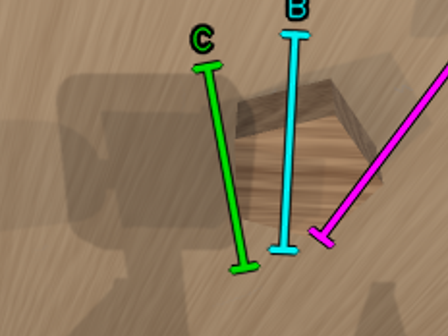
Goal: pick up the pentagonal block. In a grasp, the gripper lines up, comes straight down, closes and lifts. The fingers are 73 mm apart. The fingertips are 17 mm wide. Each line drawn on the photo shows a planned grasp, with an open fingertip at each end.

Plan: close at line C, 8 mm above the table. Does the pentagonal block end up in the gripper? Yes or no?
Yes
